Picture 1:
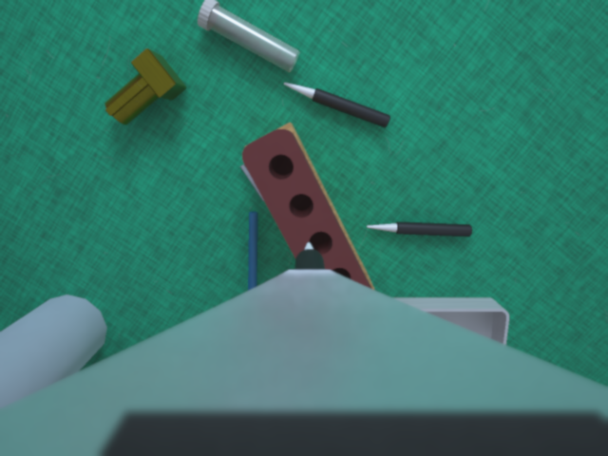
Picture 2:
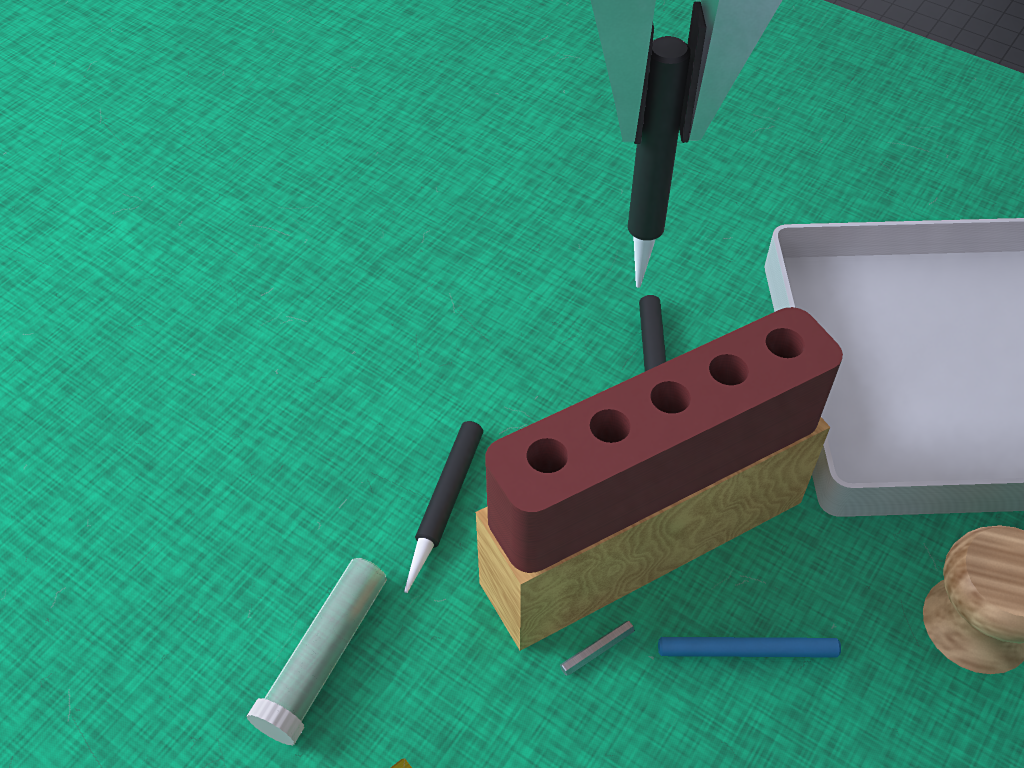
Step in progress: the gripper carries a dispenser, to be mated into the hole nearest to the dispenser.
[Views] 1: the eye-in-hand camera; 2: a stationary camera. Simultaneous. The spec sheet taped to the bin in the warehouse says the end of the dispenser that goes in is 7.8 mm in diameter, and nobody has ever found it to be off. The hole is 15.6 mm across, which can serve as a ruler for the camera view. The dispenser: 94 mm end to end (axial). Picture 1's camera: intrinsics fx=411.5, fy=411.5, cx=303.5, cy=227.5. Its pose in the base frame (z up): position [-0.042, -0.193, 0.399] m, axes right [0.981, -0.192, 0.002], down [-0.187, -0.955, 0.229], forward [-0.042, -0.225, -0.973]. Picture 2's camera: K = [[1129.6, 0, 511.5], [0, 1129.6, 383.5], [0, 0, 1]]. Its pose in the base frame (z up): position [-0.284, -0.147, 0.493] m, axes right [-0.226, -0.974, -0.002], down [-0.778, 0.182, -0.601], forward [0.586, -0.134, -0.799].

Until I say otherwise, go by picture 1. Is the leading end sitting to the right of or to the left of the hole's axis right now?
Right

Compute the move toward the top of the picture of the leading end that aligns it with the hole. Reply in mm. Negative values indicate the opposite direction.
4.6

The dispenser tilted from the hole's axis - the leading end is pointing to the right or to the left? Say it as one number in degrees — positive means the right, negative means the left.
0
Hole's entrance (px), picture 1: (301, 205)
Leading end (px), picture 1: (308, 244)
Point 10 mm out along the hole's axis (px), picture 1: (301, 208)
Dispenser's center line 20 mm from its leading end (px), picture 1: (309, 257)
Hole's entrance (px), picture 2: (610, 425)
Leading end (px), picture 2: (638, 285)
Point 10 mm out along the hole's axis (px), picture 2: (611, 410)
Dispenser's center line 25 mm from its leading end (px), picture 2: (645, 232)
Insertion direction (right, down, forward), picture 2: [0.00, 0.60, 0.80]
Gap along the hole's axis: 75.2 mm
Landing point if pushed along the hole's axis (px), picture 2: (621, 417)
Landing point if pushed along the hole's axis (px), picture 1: (307, 212)
